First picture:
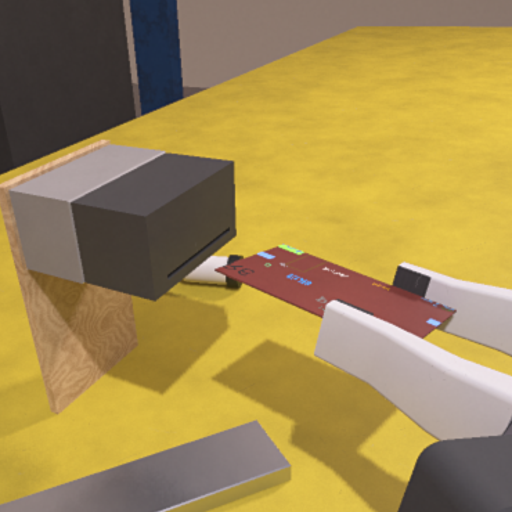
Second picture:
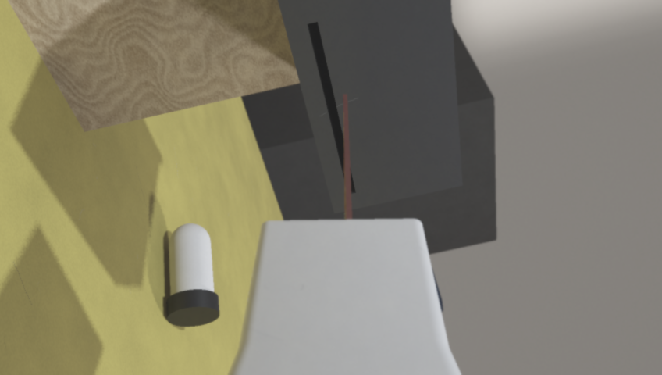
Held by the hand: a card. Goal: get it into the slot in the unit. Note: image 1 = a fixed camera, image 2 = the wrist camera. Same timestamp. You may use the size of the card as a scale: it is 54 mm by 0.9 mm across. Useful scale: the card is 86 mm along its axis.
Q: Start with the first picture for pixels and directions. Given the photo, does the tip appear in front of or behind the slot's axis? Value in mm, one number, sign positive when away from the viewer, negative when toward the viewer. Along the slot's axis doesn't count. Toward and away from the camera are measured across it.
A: 6.6

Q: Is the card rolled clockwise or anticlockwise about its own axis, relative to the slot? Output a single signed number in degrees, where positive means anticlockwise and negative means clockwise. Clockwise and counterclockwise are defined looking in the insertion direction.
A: -10

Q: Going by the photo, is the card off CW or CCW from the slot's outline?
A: It's off 10° CW.

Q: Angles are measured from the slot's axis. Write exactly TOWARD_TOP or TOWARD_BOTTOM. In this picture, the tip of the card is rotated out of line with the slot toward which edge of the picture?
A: TOWARD_TOP

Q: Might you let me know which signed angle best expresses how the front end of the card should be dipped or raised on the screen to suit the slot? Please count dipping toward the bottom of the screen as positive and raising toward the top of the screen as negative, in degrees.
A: +9°

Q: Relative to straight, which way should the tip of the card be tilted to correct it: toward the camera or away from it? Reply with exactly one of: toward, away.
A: toward

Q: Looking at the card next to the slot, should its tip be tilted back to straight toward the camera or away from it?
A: Its tip should be tilted back toward the camera.
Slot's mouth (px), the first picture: (200, 251)
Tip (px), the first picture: (250, 256)
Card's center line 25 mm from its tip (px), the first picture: (297, 275)
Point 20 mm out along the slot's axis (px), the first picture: (239, 259)
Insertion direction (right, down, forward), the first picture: [-0.85, -0.23, 0.48]
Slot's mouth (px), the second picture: (334, 118)
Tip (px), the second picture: (346, 195)
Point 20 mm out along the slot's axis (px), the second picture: (344, 167)
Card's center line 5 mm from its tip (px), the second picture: (346, 207)
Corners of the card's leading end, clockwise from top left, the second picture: (343, 99), (347, 99), (348, 275), (345, 275)
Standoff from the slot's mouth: 22.3 mm
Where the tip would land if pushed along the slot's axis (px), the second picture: (335, 139)
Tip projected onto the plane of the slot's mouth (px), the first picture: (208, 247)

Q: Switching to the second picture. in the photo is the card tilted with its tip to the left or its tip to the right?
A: right
